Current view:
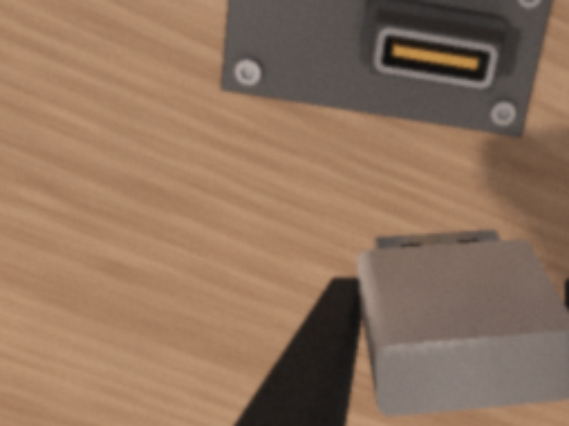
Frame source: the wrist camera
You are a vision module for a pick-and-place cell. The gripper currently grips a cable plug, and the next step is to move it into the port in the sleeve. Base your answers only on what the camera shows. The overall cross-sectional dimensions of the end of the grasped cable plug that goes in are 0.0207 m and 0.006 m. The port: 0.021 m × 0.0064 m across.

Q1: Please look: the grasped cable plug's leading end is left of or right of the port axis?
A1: left
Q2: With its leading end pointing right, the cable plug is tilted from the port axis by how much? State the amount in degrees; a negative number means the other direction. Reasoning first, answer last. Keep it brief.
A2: Leading end at x=436, y=249
30 mm back along its center line: x=466, y=333
If it were straight, that would be at x=449, y=342
The difference has a component of 18.3 px right
At about 7.13 px/mm, that's 18.3 / 7.13 = 2.6 mm
Its back end leans asin(2.6 / 30) = 5° that way, so its leading end points left
Answer: -5
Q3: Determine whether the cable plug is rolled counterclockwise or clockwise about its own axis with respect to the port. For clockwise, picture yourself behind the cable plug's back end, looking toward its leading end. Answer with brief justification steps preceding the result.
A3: Across its leading end, its midline runs from x=373, y=253 to x=497, y=245
Matched to the port, that would run from x=374, y=242 to x=496, y=255
So it's rolled about 11° counterclockwise
Answer: counterclockwise
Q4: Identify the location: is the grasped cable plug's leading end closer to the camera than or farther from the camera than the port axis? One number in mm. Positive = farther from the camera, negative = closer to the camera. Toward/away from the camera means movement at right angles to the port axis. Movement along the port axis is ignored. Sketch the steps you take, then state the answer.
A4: Leading end at x=436, y=249, port at x=435, y=58
Gap along the axis ≈ 45.9 mm
Pushed straight in, it lands at x=421, y=151
Its miss has a component of 88.5 px farther from the camera
Scale that way ≈ 4.85 px/mm
Offset = 88.5 / 4.85 = 18.2 mm
Answer: +18.2
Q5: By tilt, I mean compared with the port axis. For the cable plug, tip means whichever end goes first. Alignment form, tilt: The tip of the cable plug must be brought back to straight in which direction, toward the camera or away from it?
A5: The tip must be brought back 2° toward the camera.
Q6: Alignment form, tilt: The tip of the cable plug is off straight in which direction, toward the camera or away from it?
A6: The tip is off straight by 2° away from the camera.
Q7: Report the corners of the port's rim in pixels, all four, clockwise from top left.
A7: x=385, y=33, x=491, y=51, x=485, y=83, x=380, y=65
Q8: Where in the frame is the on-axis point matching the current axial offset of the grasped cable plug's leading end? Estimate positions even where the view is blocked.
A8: x=454, y=139
